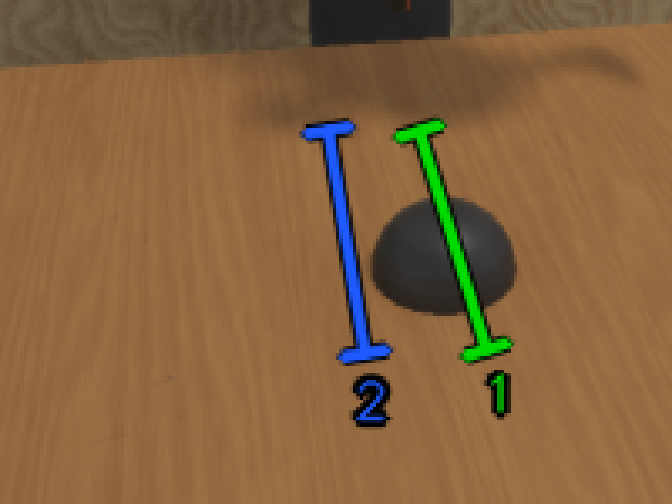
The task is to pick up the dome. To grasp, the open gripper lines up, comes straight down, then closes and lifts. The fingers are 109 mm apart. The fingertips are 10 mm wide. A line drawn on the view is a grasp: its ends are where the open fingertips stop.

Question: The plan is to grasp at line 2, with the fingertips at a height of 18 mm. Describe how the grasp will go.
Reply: The fingers miss it, and close on air.
